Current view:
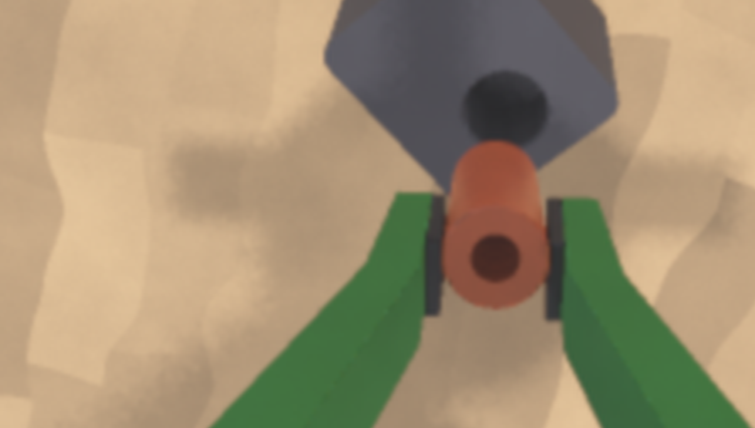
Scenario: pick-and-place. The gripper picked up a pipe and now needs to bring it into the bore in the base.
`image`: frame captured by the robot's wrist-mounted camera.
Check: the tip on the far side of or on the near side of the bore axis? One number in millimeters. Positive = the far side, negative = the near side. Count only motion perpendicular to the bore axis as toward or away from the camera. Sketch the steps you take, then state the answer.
Tip at (495, 183), bore at (505, 111)
Gap along the axis ≈ 31.2 mm
Pushed straight in, it lands at (498, 107)
Its miss has a component of 3.5 px to the near side
Scale that way ≈ 4.68 px/mm
Offset = 3.5 / 4.68 = 0.7 mm
Answer: -0.7
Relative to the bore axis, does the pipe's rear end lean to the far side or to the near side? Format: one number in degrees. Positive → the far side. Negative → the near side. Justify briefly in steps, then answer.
Tip at (495, 183)
50 mm back along its center line: (495, 254)
If it were straight, that would be at (488, 349)
The difference has a component of 87.0 px to the near side
At about 6.02 px/mm, that's 87.0 / 6.02 = 14.5 mm
Its rear end leans asin(14.5 / 50) = 17° that way, so its tip points to the far side
Answer: -17
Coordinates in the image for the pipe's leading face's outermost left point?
(452, 181)
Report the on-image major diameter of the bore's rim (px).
84
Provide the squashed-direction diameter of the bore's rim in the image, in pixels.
76
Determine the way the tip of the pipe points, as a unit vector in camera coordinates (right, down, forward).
[0.02, -0.24, 0.97]
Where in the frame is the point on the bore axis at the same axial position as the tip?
(503, 187)
